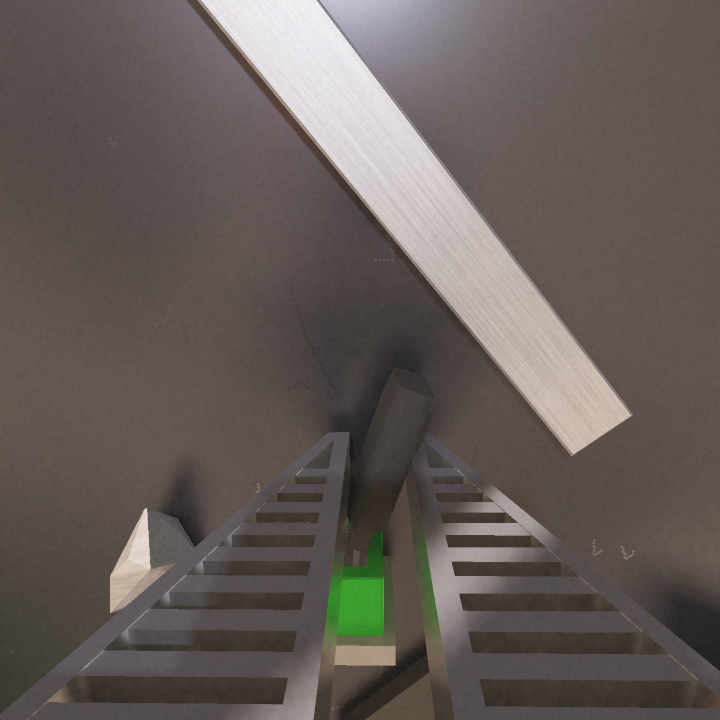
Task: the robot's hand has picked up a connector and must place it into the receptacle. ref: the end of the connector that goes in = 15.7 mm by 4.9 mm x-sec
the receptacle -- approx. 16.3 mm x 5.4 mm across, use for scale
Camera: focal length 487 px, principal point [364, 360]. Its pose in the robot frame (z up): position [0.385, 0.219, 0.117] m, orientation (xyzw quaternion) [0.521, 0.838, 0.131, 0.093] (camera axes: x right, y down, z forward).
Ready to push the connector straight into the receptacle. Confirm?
Not yet. Tilt the connector's tail end 19 deg left and 5 deg towards the camera, pivoting on its leading end. Then guide it straight in.

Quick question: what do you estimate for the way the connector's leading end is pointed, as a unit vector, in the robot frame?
[0.99, 0.13, 0.09]

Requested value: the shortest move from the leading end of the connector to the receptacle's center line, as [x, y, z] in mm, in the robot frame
[0.1, -0.1, 0.1]

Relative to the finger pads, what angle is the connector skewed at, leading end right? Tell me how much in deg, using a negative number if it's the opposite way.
-19

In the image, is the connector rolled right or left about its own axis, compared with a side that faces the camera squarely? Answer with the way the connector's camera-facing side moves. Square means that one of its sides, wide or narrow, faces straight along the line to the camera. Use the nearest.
Right
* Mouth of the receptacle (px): [356, 541]
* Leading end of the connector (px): [357, 530]
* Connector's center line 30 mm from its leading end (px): [399, 417]
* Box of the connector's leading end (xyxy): [345, 510, 366, 554]
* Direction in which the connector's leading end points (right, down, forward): [-0.32, 0.92, 0.22]
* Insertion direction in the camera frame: [0.01, 0.95, 0.32]
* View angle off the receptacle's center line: 51 deg
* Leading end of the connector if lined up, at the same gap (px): [356, 531]
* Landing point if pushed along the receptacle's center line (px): [357, 541]
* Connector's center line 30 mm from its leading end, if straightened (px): [354, 415]
